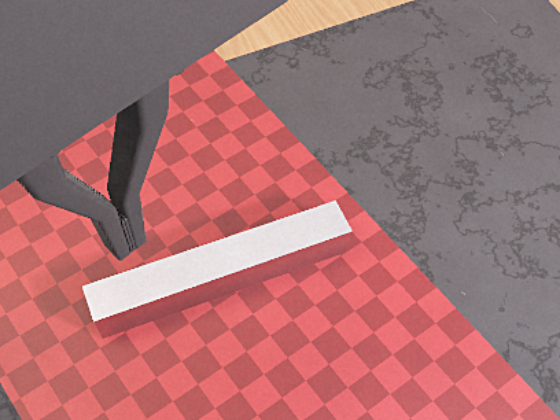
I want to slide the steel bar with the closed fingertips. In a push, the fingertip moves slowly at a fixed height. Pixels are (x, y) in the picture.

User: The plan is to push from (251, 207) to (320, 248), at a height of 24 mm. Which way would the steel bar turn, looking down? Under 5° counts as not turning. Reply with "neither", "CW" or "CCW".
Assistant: CW

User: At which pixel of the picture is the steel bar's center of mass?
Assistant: (221, 268)

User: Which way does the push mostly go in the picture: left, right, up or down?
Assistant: right
